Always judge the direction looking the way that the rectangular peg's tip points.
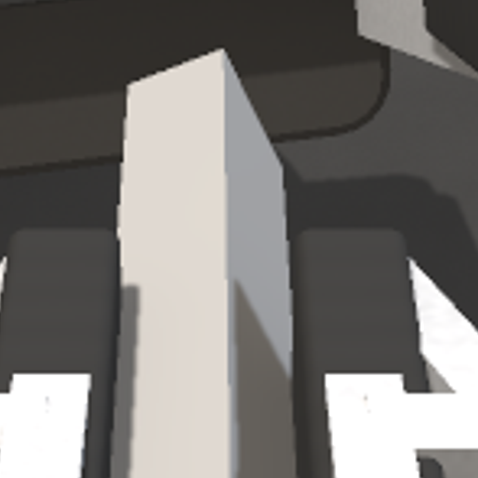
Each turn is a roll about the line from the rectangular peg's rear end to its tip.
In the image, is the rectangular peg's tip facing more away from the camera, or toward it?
away
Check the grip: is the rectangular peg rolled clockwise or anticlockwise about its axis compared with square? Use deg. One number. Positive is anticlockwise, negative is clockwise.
+24
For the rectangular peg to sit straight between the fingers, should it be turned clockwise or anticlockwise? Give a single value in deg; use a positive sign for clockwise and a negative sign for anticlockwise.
+24
